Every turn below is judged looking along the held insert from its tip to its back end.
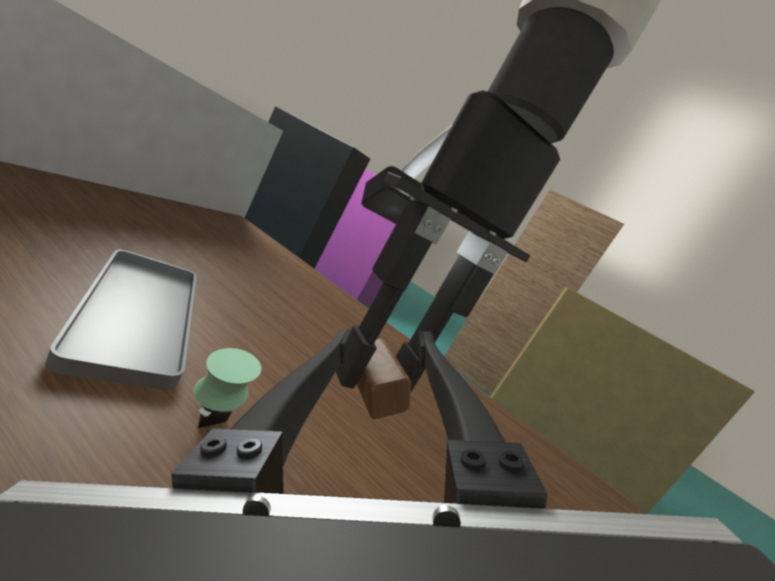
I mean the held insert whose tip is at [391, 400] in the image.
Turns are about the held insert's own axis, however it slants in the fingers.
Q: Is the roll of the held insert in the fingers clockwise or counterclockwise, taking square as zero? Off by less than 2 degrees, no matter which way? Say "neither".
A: Counterclockwise
